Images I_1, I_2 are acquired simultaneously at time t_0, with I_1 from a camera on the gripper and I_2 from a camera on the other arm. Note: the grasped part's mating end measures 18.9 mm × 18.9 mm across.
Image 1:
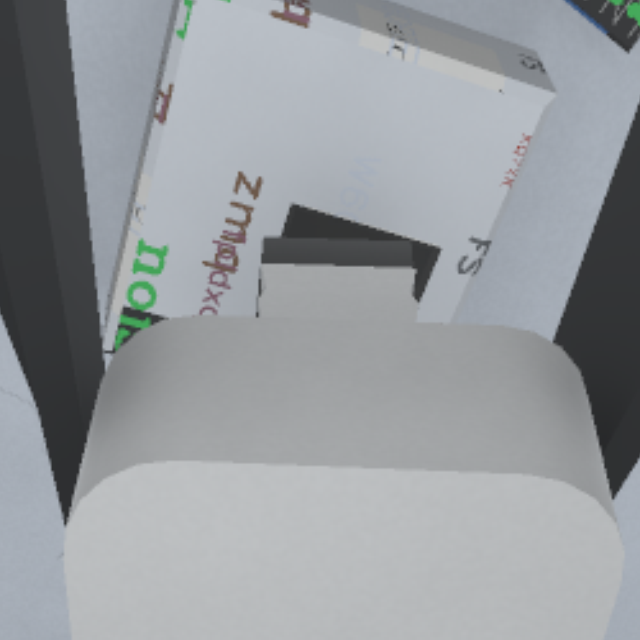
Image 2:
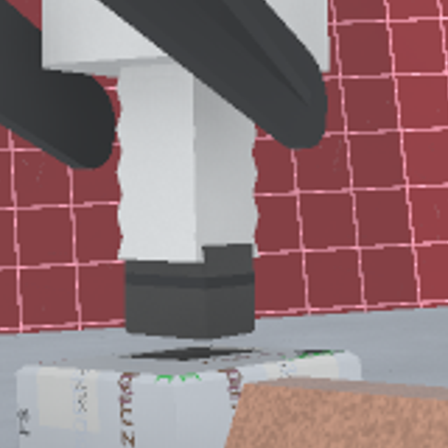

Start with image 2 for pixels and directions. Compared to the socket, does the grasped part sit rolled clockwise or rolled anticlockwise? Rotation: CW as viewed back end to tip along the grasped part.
anticlockwise
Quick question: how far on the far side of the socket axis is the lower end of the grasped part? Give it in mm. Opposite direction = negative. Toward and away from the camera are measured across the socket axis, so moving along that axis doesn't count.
-1.8
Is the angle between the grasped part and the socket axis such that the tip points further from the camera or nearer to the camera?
further
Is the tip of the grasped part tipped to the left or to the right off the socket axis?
left
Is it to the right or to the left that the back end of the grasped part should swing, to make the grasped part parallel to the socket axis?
left
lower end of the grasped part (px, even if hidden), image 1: (331, 308)
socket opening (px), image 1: (339, 302)
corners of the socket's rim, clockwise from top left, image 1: (295, 212), (433, 253), (378, 384), (251, 349)
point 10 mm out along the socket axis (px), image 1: (344, 338)
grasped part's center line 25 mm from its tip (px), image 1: (330, 407)
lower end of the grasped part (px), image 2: (190, 333)
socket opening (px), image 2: (189, 353)
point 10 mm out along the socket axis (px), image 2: (185, 302)
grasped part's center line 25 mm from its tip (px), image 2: (188, 206)
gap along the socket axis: 4.1 mm
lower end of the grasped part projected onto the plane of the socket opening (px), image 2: (192, 354)
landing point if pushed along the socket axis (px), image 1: (329, 294)
